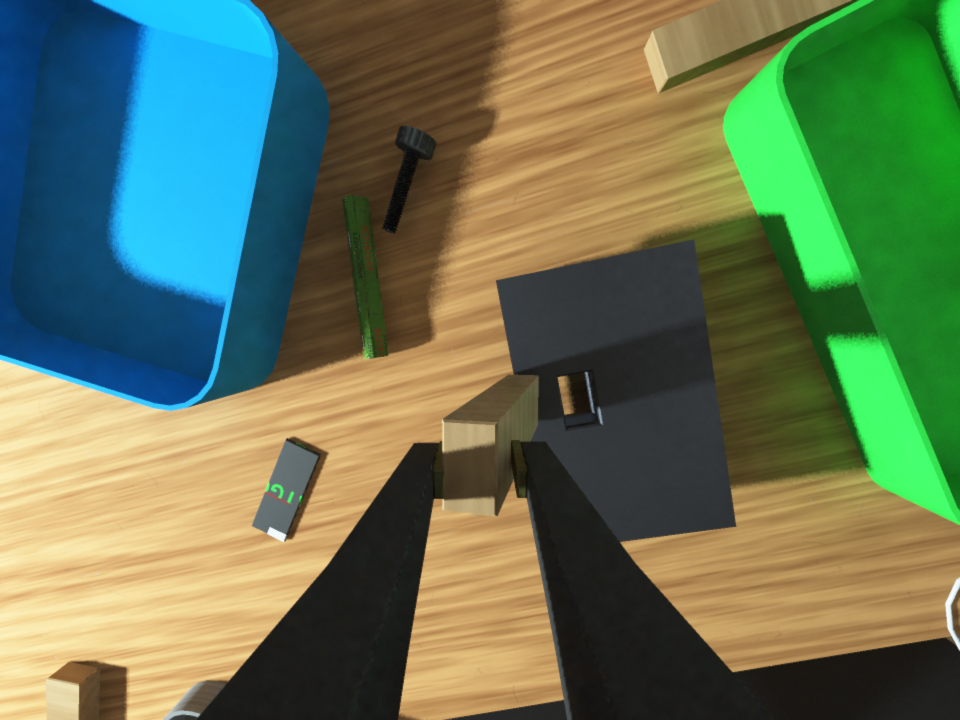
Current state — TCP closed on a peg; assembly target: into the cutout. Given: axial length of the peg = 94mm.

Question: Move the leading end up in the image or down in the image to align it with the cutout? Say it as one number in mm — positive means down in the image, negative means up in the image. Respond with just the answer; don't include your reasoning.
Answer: 0.3
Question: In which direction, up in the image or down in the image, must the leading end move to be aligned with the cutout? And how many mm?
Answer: down, 0.3 mm
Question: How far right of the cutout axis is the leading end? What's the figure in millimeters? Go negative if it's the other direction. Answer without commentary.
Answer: -24.8
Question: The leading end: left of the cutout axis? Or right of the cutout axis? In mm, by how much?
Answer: left, 24.8 mm
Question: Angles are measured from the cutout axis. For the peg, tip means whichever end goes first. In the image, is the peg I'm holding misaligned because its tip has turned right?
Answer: Yes
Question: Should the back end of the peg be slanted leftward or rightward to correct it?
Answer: It should be slanted rightward.
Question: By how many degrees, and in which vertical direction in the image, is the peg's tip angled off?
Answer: 2° down
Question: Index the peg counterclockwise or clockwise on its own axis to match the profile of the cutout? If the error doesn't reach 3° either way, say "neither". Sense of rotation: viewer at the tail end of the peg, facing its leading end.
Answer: counterclockwise
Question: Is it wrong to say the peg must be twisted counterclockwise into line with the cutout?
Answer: No
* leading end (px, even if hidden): (523, 399)
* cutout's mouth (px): (579, 400)
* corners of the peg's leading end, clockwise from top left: (510, 375), (537, 376), (536, 423), (509, 421)
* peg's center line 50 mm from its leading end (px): (503, 424)
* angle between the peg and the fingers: 15°
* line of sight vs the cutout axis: 14°
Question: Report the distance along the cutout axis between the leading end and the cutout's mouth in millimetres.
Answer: Hard to tell when looking along the axis: roughly 0 to 12 mm. A look from the side would help.
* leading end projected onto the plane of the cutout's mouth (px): (523, 398)
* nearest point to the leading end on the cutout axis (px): (579, 401)
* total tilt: 8°
